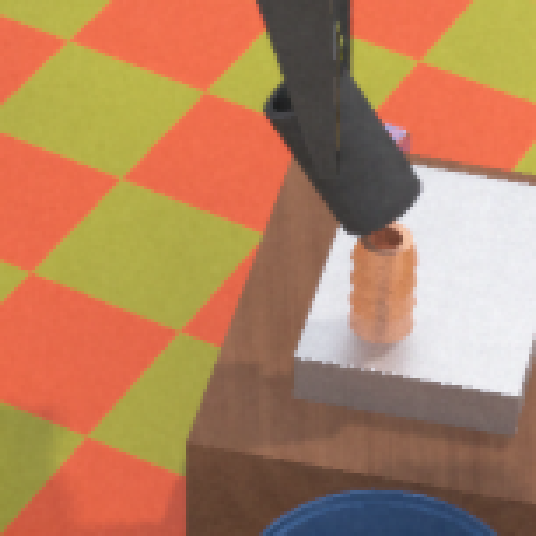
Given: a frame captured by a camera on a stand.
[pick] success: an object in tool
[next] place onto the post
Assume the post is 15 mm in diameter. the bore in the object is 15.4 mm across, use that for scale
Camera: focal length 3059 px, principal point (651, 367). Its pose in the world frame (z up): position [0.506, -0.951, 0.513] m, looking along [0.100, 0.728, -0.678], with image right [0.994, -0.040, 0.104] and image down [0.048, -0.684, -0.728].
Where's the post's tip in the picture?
(386, 237)
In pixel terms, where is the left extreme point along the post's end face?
(359, 236)
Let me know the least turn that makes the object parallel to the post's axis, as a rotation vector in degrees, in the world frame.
[8, 33, 0]
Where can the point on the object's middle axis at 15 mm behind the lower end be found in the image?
(347, 153)
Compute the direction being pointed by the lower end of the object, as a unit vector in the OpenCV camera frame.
[0.46, 0.72, 0.52]
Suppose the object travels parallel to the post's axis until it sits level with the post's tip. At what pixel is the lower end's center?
(381, 234)
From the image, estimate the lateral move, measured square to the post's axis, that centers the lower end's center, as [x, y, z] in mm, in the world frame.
[1.1, -1.1, 0.0]
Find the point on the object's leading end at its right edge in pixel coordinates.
(423, 187)
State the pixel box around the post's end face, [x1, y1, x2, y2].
[359, 220, 413, 255]
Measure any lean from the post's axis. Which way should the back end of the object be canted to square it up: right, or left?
It should be canted right.
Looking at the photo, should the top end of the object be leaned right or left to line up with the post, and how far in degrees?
Right, 33°
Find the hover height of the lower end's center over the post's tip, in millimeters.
8.0 mm
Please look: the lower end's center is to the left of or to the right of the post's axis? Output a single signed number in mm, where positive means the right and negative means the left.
-1.1
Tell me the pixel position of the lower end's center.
(383, 206)
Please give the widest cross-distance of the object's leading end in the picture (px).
92 px
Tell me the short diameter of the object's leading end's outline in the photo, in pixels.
40 px
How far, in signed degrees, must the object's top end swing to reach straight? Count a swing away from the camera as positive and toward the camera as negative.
-9°
